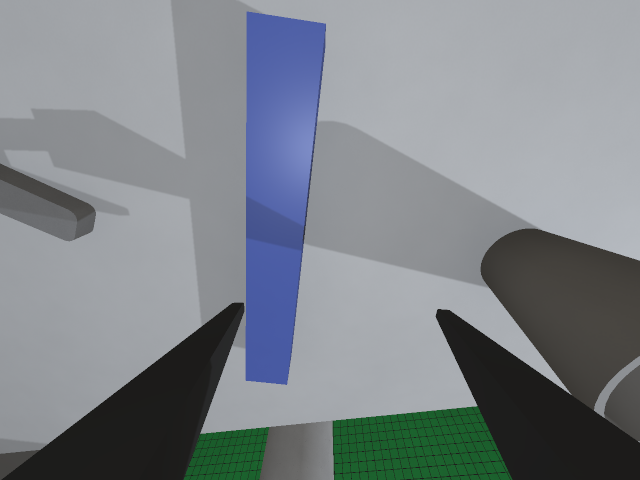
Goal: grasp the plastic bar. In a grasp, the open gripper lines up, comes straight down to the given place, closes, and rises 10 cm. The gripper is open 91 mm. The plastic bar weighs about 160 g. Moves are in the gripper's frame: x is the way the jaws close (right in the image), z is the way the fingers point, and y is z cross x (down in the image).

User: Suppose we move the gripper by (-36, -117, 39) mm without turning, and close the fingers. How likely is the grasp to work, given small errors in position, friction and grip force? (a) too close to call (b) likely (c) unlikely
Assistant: a

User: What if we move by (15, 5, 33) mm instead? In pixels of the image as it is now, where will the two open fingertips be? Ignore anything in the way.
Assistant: (285, 277) and (435, 282)

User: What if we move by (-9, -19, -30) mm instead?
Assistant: (184, 318) and (460, 327)

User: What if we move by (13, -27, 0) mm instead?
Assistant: (268, 256) and (481, 263)

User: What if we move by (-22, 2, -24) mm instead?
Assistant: (169, 348) and (403, 356)
